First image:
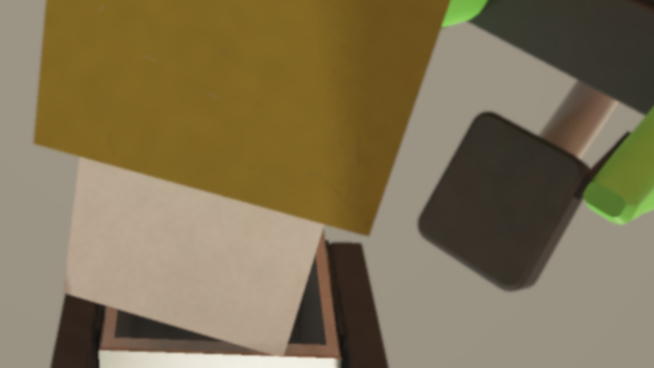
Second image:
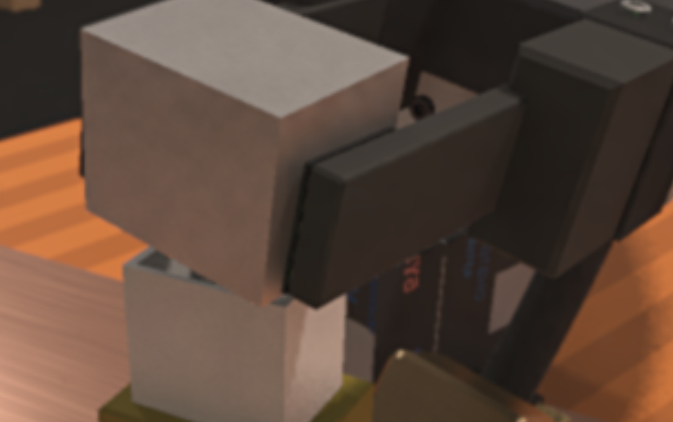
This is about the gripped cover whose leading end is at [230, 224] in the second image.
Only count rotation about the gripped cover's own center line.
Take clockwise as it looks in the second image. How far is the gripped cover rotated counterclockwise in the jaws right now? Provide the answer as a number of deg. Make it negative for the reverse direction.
0
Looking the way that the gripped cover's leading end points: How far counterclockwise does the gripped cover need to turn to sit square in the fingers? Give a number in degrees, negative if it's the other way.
0
